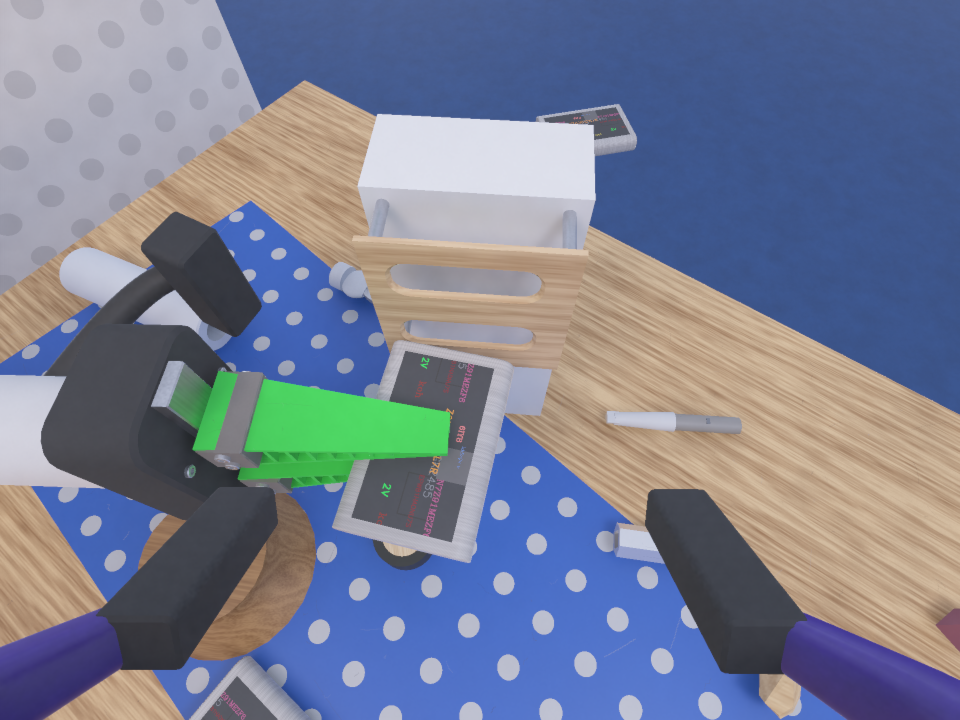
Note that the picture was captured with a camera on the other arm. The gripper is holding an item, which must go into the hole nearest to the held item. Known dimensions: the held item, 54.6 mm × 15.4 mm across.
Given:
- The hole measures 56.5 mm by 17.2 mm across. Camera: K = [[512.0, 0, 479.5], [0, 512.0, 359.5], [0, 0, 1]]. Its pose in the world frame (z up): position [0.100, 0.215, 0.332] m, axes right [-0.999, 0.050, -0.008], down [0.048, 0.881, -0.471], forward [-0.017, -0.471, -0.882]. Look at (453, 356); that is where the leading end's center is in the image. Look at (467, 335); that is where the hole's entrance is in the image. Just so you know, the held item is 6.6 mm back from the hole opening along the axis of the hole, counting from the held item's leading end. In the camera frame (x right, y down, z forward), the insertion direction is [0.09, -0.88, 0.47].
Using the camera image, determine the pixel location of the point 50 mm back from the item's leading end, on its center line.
(422, 466)
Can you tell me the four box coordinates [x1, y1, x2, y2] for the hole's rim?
[403, 321, 532, 349]
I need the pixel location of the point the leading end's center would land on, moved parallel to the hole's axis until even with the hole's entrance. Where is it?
(455, 343)
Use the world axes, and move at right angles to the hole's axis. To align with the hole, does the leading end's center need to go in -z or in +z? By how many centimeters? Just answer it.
+z, 0.78 cm
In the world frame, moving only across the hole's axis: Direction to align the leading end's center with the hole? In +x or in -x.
-x
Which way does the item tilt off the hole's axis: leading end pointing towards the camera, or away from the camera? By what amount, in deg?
Towards, 5°
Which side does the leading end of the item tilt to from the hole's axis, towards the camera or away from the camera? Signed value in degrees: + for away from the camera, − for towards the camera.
-5
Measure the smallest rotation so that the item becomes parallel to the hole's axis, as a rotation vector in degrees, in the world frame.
[4, -1, 8]
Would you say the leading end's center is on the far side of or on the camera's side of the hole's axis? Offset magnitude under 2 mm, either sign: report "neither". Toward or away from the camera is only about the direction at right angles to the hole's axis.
Far side
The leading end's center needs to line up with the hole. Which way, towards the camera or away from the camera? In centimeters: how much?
Towards, 0.83 cm
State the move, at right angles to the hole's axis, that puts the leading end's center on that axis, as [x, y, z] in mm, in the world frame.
[-5.7, 0.8, 7.8]
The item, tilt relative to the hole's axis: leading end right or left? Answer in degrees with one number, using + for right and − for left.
+8
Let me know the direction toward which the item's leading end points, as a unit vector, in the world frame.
[-0.28, -0.96, 0.07]
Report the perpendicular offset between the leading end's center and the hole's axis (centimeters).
0.97 cm
